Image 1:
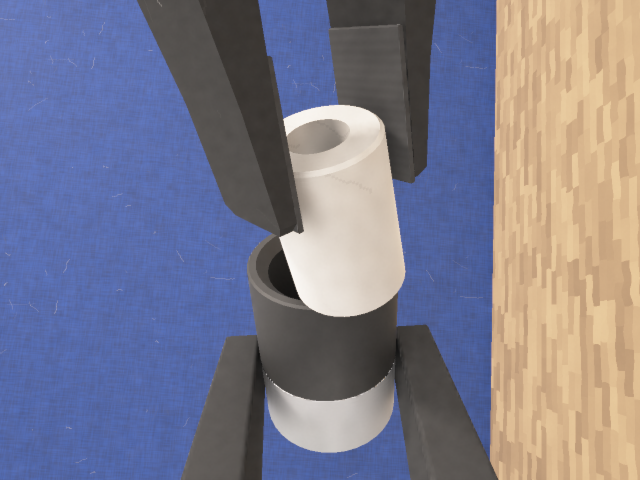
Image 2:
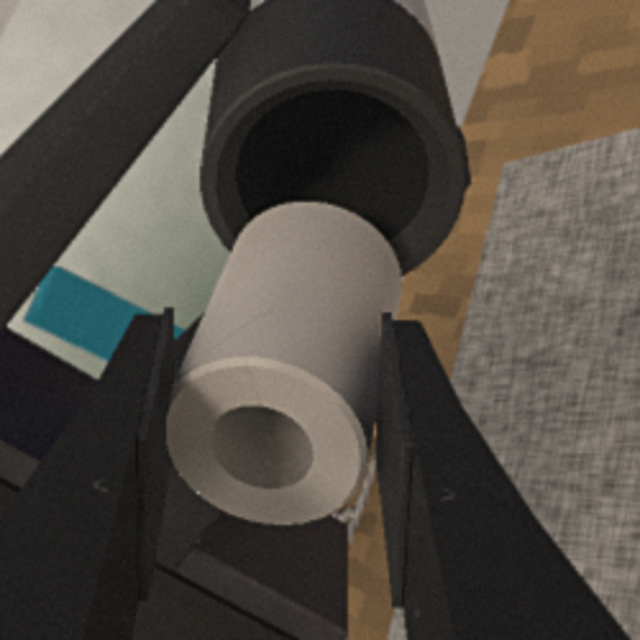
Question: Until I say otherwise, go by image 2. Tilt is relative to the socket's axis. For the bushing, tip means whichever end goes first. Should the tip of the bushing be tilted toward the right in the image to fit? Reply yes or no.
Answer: no
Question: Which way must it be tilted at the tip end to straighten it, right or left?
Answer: left
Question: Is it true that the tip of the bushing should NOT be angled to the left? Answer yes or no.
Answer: no
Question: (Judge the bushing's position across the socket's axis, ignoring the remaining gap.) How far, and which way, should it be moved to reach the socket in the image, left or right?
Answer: 2 mm right
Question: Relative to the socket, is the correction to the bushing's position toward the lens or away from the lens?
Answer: Toward the lens
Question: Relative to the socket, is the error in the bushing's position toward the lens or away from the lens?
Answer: Away from the lens
